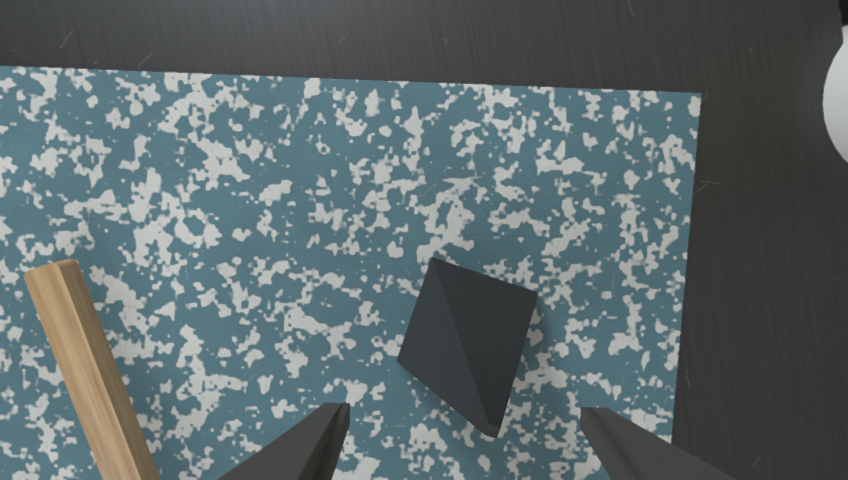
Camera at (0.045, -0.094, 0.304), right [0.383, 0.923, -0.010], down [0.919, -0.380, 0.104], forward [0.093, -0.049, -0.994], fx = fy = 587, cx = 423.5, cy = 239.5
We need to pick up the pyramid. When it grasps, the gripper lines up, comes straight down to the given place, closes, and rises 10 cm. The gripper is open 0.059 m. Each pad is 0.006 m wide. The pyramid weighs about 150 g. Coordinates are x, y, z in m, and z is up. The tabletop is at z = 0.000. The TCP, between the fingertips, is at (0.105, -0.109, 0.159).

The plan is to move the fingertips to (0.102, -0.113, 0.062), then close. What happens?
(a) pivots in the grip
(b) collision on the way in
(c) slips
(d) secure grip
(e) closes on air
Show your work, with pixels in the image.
Open fingertips: (369, 320) and (510, 322)
Their height above the table: 0.062 m
Way in: clear.
The fingers overlap it by 0.019 m from their tips.
They meet a corner or a slope.
That's too steep for friction to hold.
Answer: c

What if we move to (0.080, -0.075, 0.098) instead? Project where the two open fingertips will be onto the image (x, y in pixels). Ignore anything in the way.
(432, 247) and (599, 249)

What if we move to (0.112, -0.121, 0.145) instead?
(326, 433) and (535, 437)

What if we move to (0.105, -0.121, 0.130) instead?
(326, 389) and (518, 393)

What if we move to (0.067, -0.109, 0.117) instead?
(321, 257) and (504, 259)

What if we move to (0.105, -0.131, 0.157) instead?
(274, 441) and (499, 445)

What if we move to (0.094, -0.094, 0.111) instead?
(396, 313) and (572, 316)
